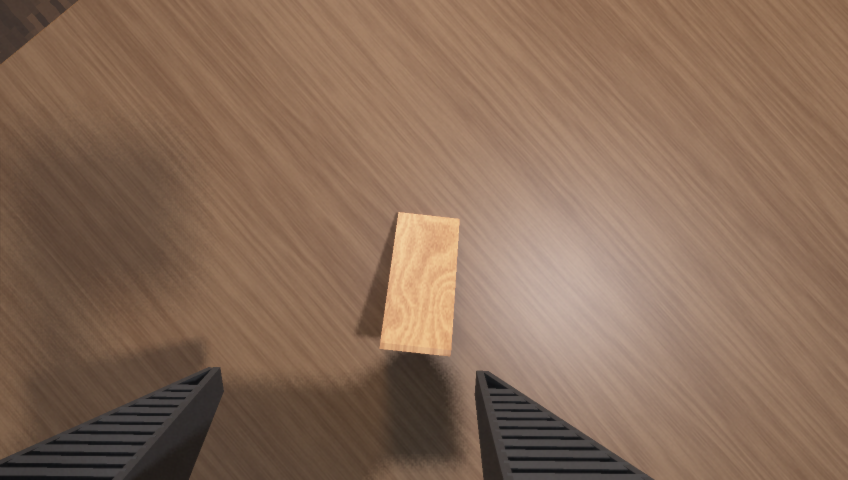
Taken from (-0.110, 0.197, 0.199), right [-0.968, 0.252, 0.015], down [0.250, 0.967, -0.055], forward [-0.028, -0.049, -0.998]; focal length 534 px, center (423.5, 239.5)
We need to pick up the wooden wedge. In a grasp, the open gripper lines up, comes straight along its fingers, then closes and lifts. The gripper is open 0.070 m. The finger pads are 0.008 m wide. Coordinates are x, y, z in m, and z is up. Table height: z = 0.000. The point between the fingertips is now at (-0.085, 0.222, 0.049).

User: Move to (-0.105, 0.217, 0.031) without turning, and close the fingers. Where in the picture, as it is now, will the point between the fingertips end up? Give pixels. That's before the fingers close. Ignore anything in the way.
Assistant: (416, 335)

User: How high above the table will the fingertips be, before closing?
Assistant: 0.031 m

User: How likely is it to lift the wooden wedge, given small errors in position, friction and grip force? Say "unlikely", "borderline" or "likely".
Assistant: unlikely

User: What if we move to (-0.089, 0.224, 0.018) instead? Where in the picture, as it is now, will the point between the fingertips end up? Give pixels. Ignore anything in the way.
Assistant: (375, 364)
